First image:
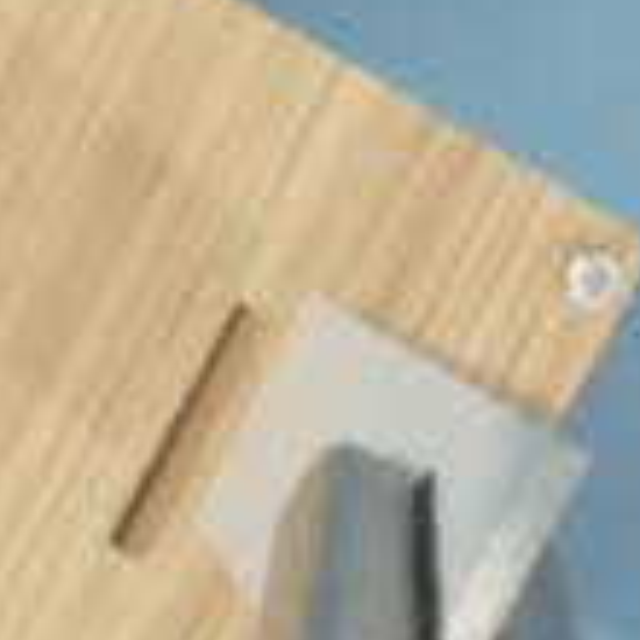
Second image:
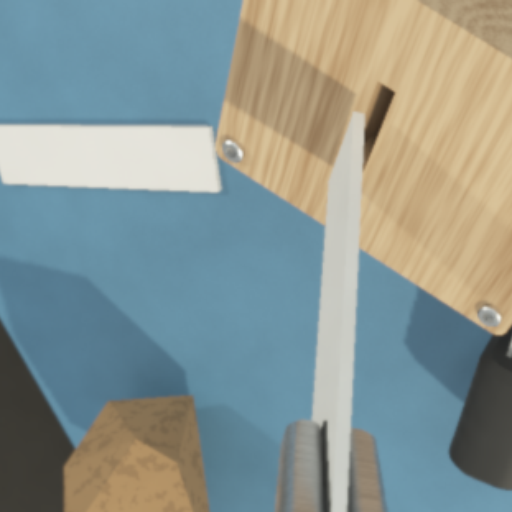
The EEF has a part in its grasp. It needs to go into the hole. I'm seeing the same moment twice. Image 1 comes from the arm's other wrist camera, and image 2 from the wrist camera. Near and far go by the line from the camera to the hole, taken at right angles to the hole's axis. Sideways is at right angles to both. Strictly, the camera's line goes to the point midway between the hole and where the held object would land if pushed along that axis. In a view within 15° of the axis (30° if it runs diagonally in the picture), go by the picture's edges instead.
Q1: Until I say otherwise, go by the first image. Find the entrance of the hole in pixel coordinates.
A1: (190, 431)
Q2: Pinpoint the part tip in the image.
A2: (264, 407)
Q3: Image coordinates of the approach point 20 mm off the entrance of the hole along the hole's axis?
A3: (318, 518)
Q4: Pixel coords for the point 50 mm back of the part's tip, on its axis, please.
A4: (356, 497)
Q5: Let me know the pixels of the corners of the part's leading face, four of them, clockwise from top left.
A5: (309, 289), (335, 302), (218, 526), (192, 513)
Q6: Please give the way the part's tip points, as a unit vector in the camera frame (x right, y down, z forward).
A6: [-0.24, -0.14, 0.96]
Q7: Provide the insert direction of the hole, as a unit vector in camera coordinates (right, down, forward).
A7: [-0.60, -0.35, 0.72]
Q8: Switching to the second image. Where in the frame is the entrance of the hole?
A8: (370, 128)
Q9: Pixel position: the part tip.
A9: (346, 148)
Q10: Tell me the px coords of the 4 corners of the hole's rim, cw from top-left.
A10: (377, 80), (395, 92), (363, 172), (347, 161)
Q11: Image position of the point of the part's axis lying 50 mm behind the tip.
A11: (335, 336)
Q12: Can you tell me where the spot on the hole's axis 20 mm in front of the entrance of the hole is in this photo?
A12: (324, 178)
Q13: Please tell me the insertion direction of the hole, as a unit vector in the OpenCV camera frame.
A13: [0.50, -0.69, 0.51]
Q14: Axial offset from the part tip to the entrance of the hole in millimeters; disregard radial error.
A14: 4.0 mm
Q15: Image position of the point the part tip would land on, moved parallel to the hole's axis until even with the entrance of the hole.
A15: (354, 139)
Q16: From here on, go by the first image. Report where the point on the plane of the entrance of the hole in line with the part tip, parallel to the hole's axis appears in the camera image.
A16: (239, 391)
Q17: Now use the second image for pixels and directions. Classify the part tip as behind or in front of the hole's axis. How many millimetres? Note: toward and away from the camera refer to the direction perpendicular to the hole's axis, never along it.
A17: Behind, 5.2 mm
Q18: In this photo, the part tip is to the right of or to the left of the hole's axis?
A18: Left
